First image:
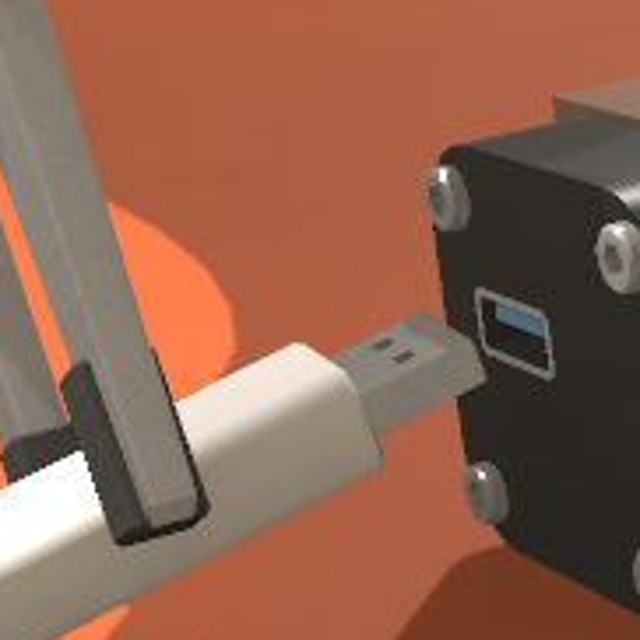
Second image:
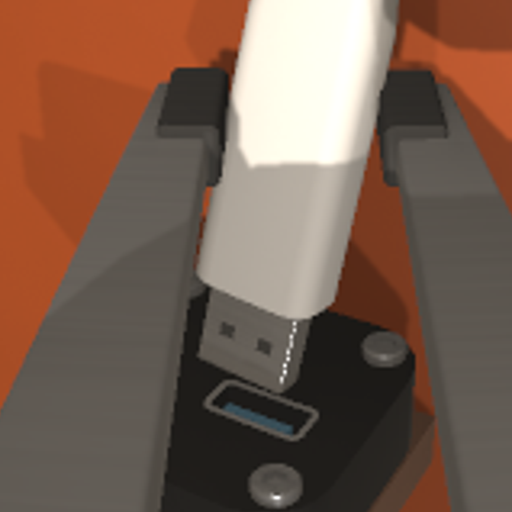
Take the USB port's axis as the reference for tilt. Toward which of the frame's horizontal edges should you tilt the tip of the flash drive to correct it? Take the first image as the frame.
Toward the bottom edge
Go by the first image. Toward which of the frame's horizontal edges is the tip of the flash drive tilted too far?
Toward the top edge
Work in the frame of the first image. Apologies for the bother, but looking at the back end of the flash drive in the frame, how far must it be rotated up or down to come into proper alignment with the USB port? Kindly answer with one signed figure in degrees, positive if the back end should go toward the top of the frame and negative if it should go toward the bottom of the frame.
+12°
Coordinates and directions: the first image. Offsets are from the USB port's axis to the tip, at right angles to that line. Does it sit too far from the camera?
No.
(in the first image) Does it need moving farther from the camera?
Yes.
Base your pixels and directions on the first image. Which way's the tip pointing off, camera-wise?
Toward the camera.
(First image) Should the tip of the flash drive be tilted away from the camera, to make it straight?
Yes
